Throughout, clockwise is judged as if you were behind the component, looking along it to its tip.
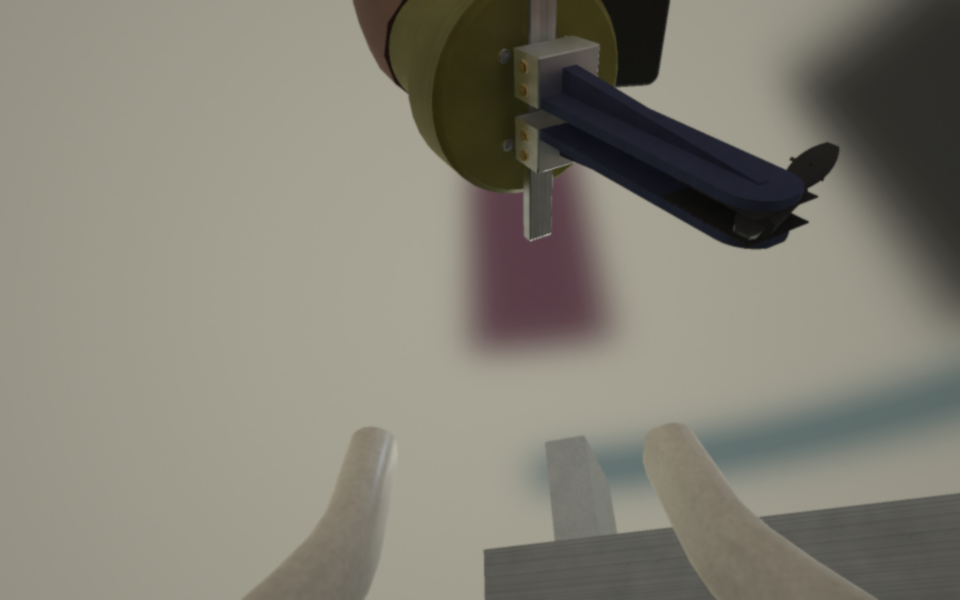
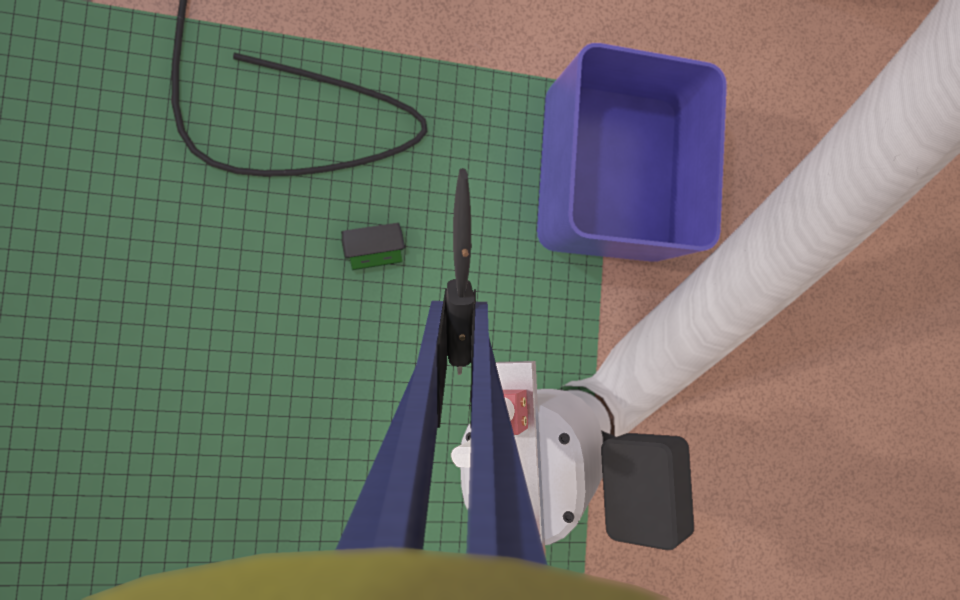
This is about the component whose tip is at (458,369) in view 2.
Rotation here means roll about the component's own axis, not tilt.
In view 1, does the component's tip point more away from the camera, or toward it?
Toward

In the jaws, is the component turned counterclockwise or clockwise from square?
Counterclockwise

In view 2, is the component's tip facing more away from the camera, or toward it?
Away
